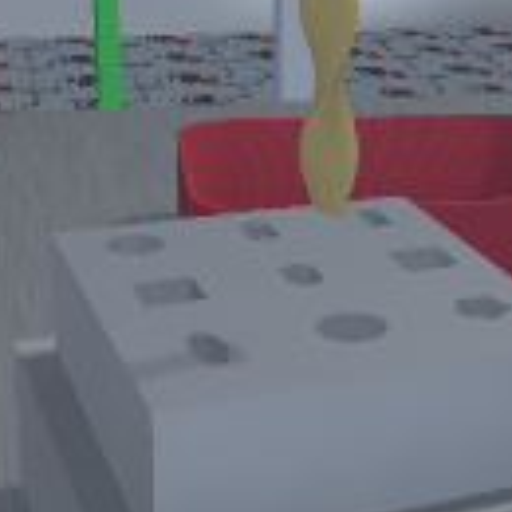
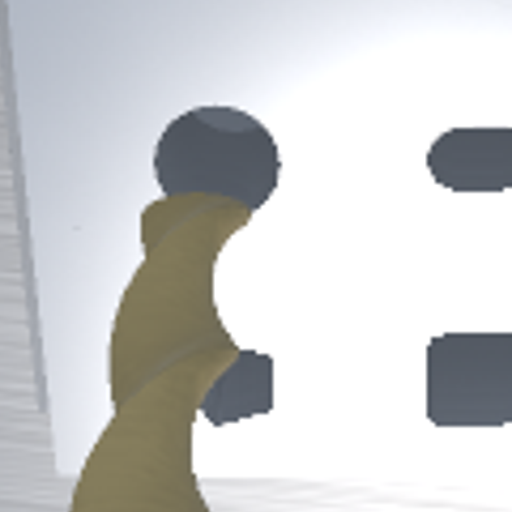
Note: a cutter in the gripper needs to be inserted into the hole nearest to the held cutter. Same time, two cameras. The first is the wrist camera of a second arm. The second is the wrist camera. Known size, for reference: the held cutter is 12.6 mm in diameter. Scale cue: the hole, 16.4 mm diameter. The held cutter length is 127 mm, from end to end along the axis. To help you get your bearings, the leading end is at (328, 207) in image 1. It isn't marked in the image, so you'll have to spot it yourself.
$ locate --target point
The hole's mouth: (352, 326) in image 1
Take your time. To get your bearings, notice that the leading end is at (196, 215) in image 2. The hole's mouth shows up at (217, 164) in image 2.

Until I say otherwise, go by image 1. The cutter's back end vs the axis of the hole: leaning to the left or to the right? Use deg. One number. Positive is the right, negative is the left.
-1
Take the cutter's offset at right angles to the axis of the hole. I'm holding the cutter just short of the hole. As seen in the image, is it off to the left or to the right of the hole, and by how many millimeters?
To the left, 5.7 mm
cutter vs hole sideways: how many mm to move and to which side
5.7 mm, right
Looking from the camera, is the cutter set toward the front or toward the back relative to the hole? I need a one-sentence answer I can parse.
It is set toward the front.
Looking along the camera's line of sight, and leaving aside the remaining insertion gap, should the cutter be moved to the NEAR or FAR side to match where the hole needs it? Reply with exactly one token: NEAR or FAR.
FAR
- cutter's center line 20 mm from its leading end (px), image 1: (328, 117)
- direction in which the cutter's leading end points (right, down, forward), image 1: [-0.04, 0.96, 0.26]
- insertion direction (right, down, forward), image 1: [-0.05, 0.96, 0.28]
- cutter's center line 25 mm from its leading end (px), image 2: (179, 320)
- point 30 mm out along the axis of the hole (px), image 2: (196, 268)
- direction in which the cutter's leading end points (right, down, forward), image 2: [0.07, -0.35, 0.94]
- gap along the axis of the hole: 28.7 mm
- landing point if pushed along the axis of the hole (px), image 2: (217, 121)
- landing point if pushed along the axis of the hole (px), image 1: (326, 330)
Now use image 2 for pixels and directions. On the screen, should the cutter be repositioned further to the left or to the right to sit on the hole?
It should be repositioned further to the right.
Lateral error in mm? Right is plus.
-1.2 mm
